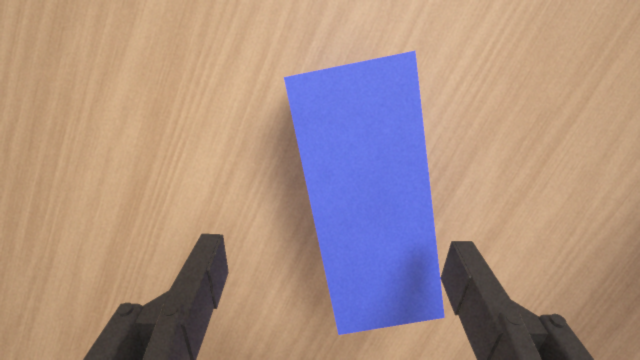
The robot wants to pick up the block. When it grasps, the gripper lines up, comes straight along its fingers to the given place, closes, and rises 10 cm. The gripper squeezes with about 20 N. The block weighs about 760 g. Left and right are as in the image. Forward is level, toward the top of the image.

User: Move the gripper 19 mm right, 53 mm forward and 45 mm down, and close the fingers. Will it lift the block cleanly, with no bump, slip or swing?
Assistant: No

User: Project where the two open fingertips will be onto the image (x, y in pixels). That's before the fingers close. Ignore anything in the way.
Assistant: (276, 126) and (460, 132)

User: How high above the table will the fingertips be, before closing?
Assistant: 72 mm
